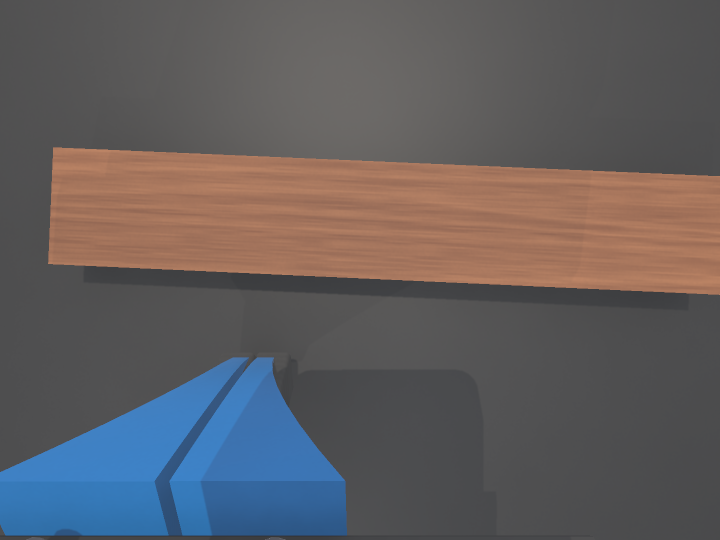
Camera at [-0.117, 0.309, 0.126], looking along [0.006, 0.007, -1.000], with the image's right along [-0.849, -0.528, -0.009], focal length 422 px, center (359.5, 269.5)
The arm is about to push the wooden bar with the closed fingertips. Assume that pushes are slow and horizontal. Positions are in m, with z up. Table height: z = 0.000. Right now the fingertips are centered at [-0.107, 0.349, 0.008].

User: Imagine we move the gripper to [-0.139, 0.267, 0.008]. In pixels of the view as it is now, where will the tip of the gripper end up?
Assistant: [512, 184]

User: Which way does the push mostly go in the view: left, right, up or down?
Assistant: right

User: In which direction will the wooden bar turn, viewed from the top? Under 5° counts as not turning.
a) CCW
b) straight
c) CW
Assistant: a
